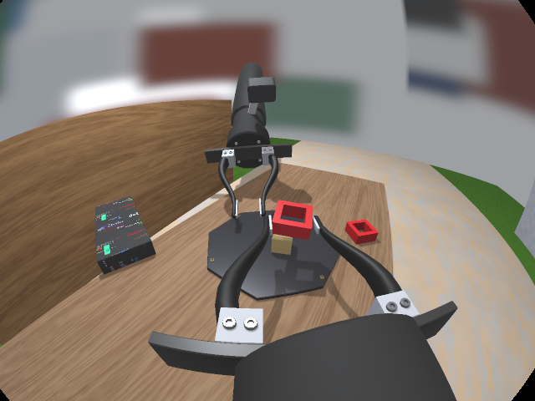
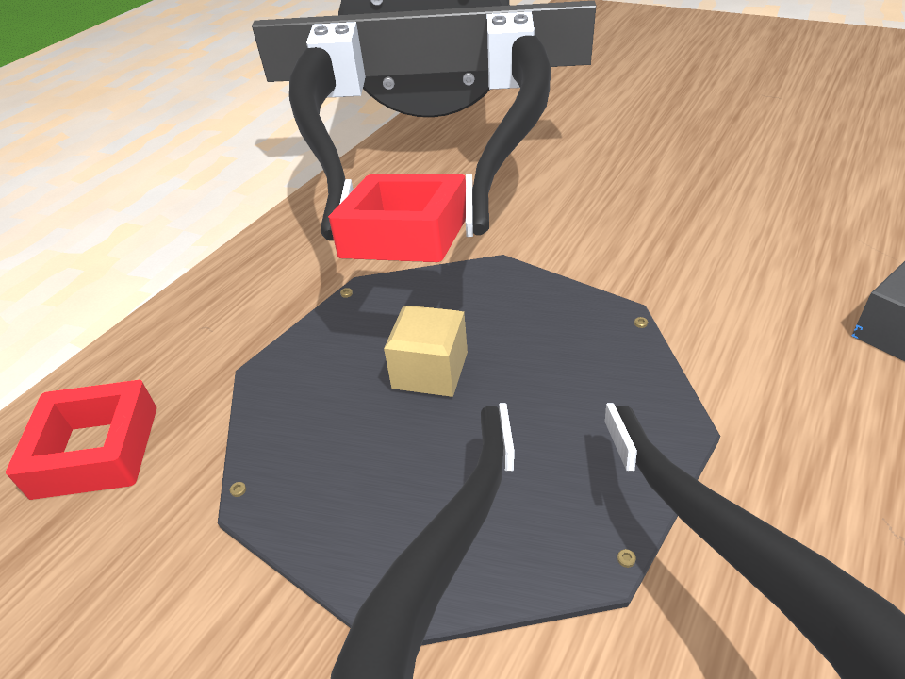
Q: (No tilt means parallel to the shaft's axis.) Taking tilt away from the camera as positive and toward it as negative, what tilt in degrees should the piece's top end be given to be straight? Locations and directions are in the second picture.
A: -8.3°

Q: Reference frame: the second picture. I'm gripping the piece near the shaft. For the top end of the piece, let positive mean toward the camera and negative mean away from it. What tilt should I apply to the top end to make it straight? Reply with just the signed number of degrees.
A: 8.3

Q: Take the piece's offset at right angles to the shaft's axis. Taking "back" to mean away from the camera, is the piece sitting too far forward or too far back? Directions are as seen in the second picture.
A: too far back

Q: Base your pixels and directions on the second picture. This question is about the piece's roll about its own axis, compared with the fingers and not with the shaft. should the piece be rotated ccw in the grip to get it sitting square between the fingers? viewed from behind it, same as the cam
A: yes

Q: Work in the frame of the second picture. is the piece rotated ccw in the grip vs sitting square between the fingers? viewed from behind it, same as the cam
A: no

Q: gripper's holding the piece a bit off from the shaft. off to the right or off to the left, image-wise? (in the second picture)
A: to the left
